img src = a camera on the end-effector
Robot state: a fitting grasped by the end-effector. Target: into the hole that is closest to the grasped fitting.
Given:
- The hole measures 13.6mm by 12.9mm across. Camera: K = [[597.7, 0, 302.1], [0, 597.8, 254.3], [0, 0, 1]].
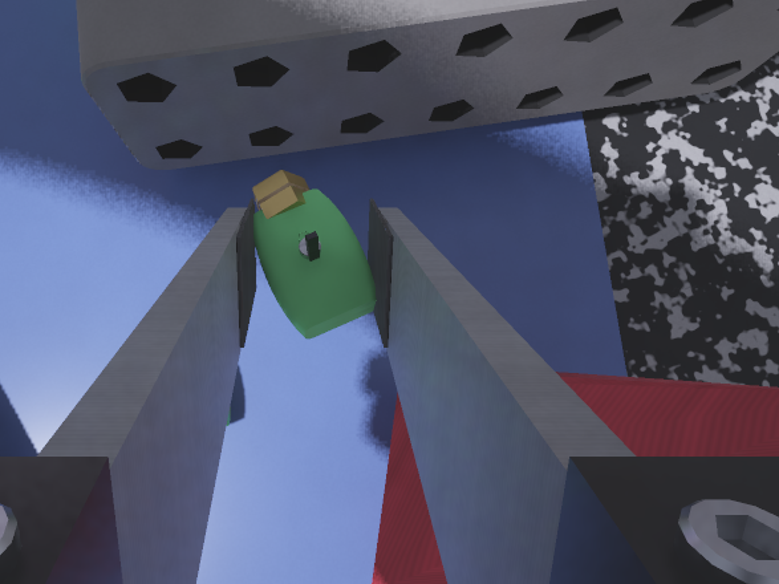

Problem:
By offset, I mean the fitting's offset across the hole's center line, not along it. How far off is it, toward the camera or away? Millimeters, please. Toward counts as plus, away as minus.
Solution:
-4.7 mm

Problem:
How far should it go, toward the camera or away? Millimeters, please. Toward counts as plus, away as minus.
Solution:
+4.7 mm

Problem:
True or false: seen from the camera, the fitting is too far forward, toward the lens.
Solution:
False

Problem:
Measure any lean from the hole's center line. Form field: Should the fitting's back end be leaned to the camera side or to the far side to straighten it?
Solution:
The back end should be leaned 12° to the far side.

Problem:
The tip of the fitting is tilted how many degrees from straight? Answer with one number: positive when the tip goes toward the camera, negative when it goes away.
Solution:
-12°

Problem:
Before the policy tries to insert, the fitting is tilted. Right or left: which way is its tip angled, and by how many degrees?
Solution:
Left, 15 degrees

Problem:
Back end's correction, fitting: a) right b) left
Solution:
b

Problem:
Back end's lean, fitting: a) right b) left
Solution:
a
